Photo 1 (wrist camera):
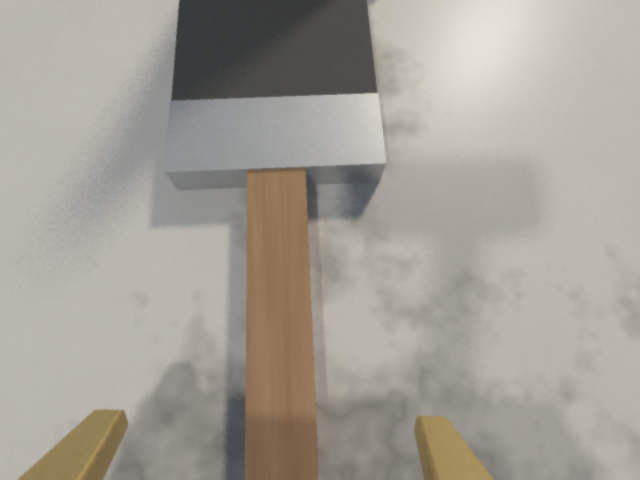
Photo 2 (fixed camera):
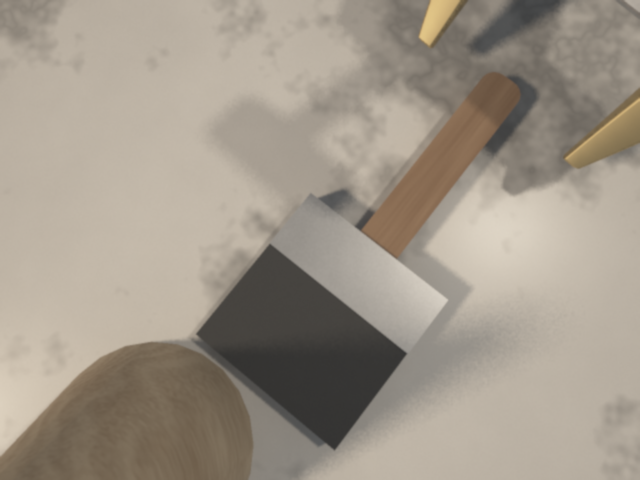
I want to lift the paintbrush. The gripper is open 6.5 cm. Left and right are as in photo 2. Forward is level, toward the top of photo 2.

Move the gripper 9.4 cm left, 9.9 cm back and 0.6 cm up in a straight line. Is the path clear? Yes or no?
Yes
